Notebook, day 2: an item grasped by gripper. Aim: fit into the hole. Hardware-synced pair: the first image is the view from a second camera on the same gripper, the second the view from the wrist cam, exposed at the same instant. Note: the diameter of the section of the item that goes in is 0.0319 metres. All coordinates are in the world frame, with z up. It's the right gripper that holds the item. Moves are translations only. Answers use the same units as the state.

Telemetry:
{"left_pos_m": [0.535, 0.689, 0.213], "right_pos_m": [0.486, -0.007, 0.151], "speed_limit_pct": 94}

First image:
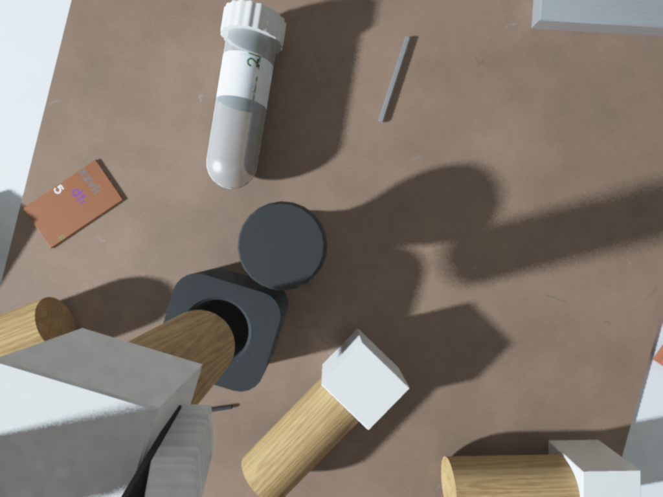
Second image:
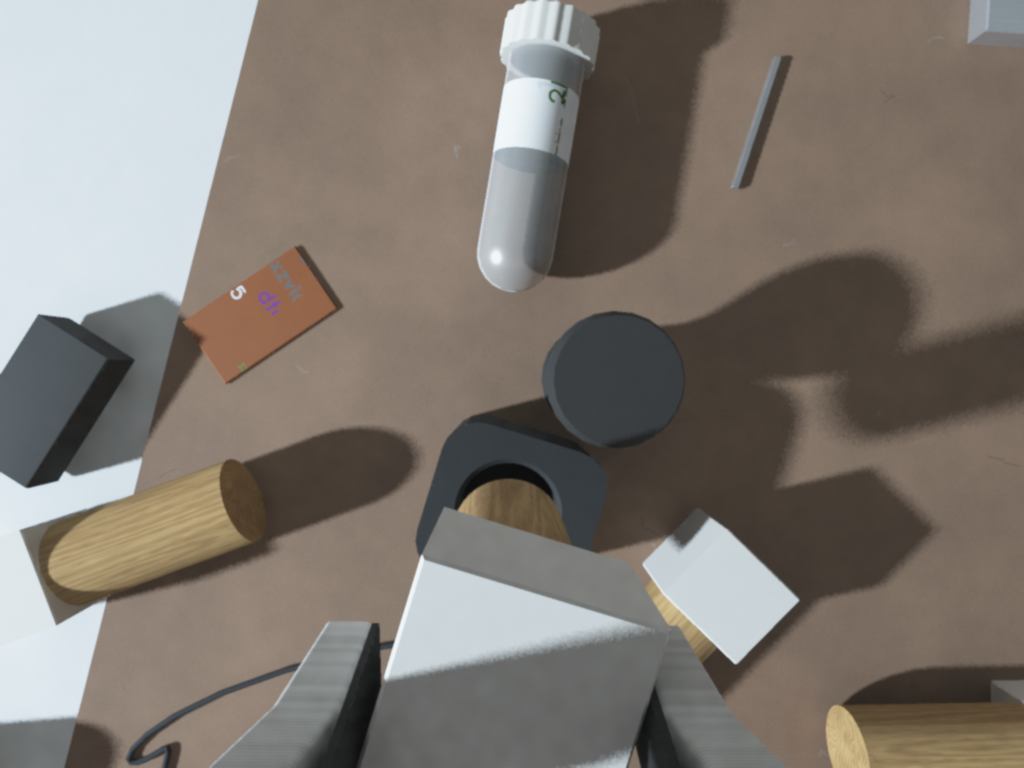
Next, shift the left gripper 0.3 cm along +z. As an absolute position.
[0.535, 0.689, 0.216]
